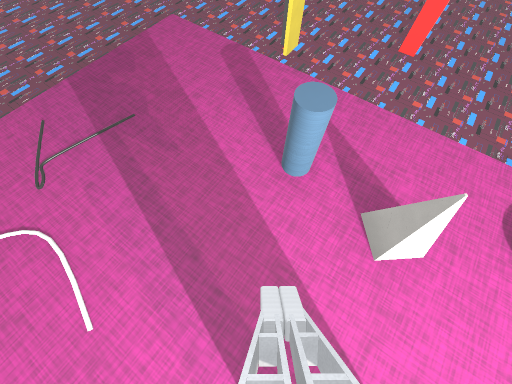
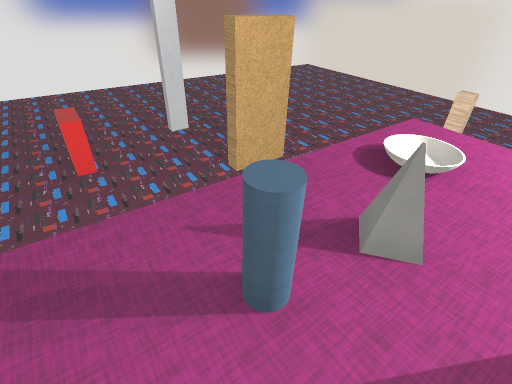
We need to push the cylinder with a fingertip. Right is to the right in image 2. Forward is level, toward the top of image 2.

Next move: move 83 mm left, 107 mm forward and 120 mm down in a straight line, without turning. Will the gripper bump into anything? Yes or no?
No
